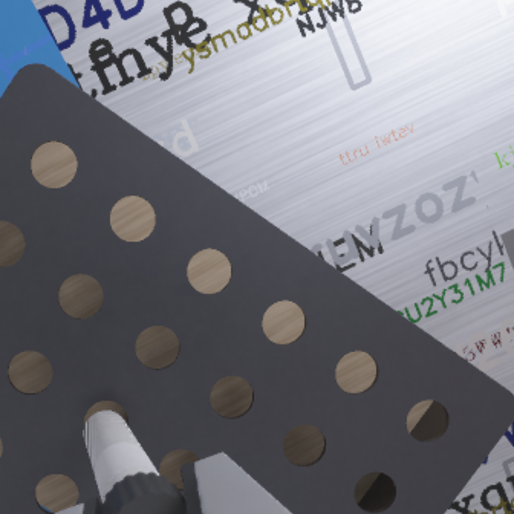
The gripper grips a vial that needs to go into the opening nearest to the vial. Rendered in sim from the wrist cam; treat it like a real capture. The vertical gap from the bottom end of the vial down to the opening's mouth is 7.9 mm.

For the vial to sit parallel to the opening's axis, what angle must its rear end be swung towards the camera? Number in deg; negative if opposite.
-4
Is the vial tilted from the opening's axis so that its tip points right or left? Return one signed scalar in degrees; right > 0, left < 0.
-7
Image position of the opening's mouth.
[106, 422]
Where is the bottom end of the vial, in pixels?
[105, 431]
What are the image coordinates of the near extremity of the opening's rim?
[107, 400]
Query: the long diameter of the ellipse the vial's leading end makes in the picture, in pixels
40
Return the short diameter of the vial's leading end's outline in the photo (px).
38
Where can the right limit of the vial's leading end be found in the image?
[124, 432]
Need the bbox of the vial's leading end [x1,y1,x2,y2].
[85, 412, 124, 451]
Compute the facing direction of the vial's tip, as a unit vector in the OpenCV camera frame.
[-0.16, -0.05, 0.99]
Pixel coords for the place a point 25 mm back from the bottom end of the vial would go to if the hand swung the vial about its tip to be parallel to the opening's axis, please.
[103, 466]
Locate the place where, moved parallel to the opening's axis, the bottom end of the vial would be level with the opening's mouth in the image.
[105, 422]
